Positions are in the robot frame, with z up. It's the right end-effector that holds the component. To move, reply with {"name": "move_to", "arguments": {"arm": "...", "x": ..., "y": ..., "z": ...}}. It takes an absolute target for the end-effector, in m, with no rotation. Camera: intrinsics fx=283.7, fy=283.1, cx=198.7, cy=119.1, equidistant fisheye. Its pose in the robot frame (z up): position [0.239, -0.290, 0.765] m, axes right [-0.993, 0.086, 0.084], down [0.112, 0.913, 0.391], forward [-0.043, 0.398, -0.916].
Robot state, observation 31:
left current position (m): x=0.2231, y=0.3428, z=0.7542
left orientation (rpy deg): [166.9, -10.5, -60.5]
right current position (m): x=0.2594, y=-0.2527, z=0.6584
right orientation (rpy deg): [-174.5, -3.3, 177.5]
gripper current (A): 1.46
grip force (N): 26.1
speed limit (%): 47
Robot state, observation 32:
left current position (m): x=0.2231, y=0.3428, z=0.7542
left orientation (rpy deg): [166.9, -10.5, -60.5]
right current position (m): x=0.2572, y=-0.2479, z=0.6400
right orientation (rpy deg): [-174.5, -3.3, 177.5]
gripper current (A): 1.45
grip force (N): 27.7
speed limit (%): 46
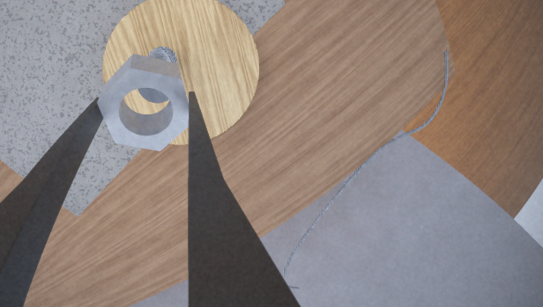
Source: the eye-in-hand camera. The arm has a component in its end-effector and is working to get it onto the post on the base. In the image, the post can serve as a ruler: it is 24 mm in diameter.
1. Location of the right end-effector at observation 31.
x=0.2594, y=-0.2527, z=0.6584

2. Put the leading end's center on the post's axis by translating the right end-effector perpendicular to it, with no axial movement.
{"name": "move_to", "arguments": {"arm": "right", "x": 0.2526, "y": -0.2483, "z": 0.6400}}
